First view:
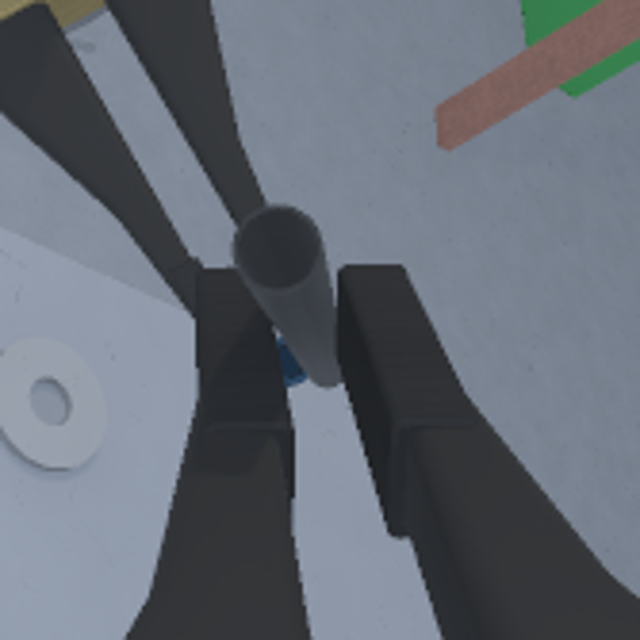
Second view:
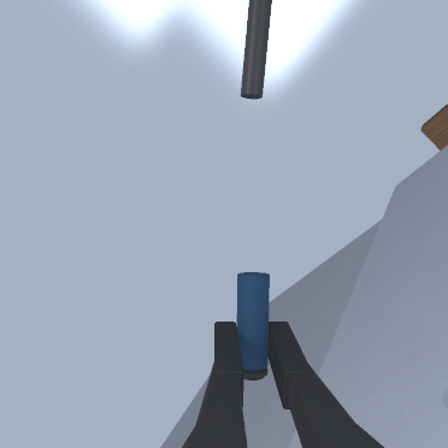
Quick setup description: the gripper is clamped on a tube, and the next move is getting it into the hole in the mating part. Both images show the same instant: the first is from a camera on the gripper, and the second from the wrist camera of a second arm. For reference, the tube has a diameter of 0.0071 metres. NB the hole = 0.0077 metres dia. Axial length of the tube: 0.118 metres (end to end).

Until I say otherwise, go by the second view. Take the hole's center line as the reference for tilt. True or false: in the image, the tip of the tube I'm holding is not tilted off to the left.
False
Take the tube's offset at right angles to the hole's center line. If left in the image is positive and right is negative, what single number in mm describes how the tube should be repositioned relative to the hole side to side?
-1.4 mm
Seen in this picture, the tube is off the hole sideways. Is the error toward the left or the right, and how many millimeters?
Toward the left, 1.4 mm
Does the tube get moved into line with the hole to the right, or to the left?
right
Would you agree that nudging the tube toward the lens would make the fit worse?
No
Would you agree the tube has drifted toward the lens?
No
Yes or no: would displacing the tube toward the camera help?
Yes
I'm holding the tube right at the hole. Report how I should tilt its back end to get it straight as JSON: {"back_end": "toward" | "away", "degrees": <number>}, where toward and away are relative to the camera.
{"back_end": "away", "degrees": 5}
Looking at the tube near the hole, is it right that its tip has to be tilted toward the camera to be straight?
Yes
